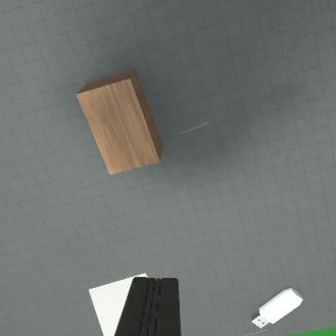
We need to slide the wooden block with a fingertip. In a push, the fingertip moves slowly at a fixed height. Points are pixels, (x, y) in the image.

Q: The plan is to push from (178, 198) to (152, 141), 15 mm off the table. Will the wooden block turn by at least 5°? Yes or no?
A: Yes
